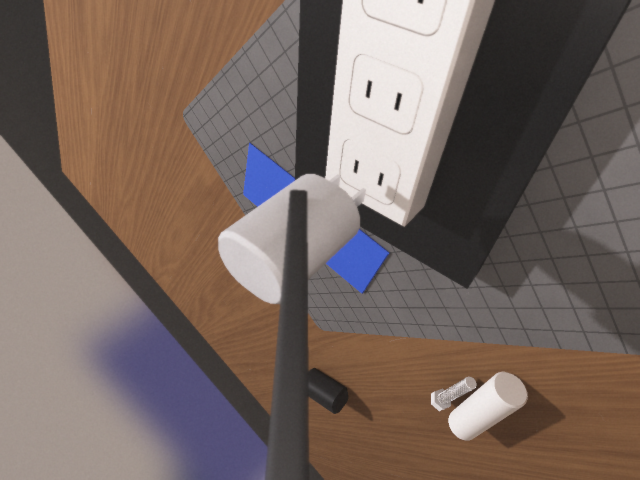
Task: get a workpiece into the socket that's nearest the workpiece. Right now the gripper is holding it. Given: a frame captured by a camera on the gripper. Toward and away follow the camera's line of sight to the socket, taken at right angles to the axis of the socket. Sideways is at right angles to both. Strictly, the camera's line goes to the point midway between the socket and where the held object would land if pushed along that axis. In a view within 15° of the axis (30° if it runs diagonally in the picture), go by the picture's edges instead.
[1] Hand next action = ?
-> It's lined up and straight, so guide it straight in.
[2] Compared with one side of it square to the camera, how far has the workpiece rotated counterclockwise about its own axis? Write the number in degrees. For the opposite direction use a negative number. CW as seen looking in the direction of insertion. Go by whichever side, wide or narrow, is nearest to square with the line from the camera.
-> +31
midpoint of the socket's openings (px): (368, 173)
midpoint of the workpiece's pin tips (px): (351, 187)
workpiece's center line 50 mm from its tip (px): (266, 256)
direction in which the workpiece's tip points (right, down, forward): [0.61, -0.54, 0.57]
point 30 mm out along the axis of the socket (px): (325, 207)
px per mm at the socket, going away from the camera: 1.7
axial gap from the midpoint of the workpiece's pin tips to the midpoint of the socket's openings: 12.6 mm
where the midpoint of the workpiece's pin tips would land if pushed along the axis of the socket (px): (368, 173)
